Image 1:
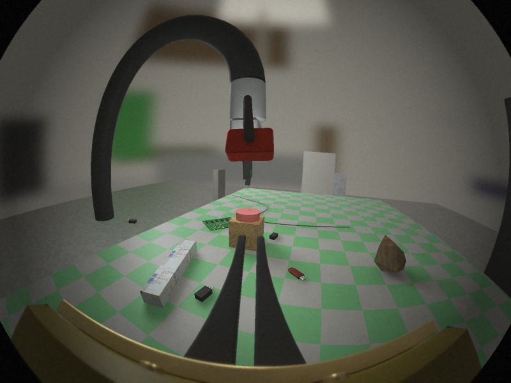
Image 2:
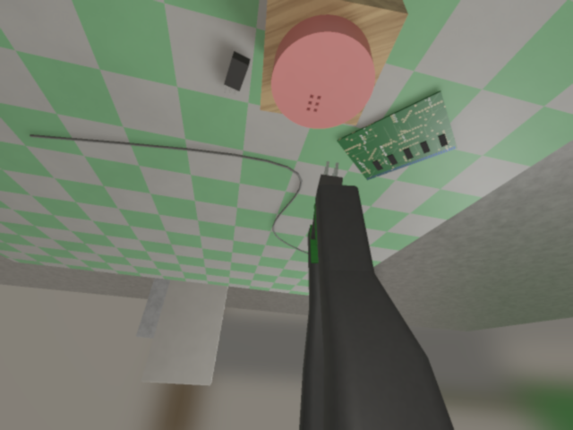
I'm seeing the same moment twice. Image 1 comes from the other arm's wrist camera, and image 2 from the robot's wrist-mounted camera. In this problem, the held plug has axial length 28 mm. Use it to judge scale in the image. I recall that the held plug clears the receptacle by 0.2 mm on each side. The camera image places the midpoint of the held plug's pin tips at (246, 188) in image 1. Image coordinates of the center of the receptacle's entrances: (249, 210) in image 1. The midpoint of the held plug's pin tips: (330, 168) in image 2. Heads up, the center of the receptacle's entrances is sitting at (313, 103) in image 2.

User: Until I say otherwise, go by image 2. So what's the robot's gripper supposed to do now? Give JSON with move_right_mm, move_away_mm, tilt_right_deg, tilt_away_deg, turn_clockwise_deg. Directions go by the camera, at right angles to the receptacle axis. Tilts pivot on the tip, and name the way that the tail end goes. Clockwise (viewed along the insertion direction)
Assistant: {"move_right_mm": -6.9, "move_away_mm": 0.8, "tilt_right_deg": 7, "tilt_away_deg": -5, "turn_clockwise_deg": 7}
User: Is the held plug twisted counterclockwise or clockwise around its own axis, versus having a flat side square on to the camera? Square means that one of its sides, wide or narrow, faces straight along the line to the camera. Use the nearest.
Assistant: Clockwise
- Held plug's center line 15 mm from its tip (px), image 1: (248, 180)
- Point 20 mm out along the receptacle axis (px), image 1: (250, 199)
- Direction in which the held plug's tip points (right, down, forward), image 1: [-0.15, 0.99, 0.08]
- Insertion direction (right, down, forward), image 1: [-0.04, 0.98, 0.18]
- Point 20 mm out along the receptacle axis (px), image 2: (313, 132)
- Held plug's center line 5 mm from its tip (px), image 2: (329, 178)
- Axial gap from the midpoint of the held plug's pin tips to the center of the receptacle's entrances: 41 mm
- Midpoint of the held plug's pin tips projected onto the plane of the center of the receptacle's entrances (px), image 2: (328, 100)
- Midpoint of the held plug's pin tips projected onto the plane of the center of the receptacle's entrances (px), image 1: (246, 210)
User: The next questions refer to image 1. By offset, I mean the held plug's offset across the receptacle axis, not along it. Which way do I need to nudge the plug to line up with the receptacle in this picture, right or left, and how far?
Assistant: Right, 7 mm
